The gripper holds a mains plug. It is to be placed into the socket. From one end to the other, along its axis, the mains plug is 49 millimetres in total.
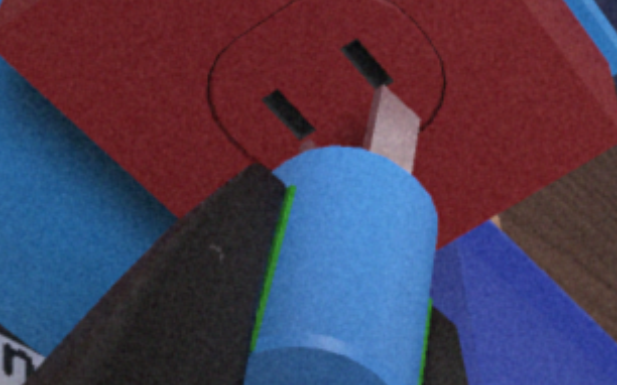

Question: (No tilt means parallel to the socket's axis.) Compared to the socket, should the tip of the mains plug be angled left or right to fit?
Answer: Left.

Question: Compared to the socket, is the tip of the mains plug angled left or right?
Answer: Right.

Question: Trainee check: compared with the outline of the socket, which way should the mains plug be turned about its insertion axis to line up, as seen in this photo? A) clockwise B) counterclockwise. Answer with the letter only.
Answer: A

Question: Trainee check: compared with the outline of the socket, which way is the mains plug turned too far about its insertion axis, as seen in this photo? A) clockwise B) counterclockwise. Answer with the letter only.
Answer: B

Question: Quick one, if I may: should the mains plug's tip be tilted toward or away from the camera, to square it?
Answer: Away

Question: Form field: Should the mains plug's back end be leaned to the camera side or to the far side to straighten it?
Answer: The back end should be leaned 4° to the camera side.

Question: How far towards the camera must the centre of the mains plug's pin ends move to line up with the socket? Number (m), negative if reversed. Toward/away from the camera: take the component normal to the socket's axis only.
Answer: -0.0013

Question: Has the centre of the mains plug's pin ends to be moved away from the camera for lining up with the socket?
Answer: yes

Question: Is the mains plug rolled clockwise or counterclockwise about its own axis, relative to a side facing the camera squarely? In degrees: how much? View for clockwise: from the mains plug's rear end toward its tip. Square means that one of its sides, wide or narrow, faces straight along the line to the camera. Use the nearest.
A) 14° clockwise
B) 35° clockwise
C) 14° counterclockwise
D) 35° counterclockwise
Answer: B

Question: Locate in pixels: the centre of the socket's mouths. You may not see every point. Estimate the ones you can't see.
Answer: (327, 90)

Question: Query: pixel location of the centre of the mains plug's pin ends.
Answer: (360, 130)

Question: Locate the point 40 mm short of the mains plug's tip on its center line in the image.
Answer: (312, 356)

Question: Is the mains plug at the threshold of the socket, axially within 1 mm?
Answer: no

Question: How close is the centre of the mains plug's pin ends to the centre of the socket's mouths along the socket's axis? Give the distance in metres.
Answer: 0.0110 m

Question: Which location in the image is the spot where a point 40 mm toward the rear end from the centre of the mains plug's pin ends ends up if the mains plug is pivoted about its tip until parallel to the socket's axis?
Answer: (350, 338)

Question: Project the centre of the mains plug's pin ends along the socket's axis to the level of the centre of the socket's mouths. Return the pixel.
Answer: (362, 85)
